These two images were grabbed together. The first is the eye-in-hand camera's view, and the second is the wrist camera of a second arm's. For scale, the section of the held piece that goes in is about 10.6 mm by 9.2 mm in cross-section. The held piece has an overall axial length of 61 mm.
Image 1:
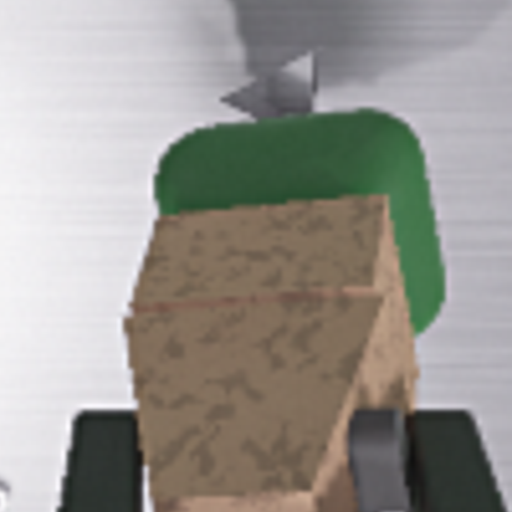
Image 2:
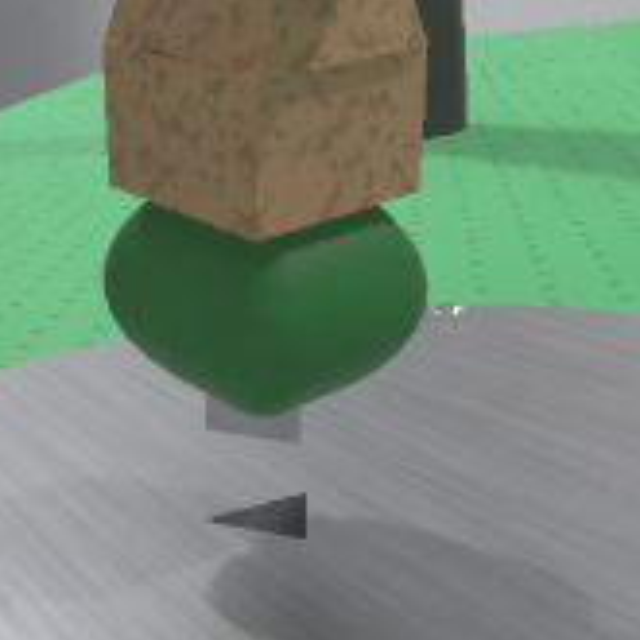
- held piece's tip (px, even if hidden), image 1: (316, 152)
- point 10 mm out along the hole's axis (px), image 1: (288, 145)
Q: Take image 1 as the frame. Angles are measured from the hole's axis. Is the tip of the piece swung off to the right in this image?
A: Yes.
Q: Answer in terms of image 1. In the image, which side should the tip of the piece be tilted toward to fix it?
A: Left
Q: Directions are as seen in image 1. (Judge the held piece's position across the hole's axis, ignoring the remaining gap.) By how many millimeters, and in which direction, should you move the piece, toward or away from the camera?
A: 1.9 mm toward the camera
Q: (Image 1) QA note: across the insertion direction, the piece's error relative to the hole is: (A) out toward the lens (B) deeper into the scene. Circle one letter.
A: B
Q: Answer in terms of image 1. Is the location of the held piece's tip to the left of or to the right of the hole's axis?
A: right
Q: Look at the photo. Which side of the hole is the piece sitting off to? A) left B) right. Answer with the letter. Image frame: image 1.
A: B
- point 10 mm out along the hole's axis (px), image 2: (262, 427)
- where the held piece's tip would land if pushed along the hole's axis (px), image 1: (309, 110)
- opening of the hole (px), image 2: (270, 516)
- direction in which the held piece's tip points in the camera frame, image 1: [0.18, -0.53, 0.83]
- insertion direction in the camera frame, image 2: [0.10, 0.96, 0.27]
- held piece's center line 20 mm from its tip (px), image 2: (261, 249)
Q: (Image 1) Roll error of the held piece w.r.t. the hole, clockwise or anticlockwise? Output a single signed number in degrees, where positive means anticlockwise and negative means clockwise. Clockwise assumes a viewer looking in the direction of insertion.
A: +13
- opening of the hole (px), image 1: (283, 99)
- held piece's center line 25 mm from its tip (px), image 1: (291, 285)
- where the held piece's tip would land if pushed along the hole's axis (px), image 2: (268, 504)
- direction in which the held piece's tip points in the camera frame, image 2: [0.04, 0.90, 0.43]
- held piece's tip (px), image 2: (261, 425)
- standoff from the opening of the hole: 9.2 mm
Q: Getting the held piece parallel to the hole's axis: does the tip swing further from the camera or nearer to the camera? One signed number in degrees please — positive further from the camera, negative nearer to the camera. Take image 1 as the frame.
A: -2
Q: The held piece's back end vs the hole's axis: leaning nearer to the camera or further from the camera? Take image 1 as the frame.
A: nearer
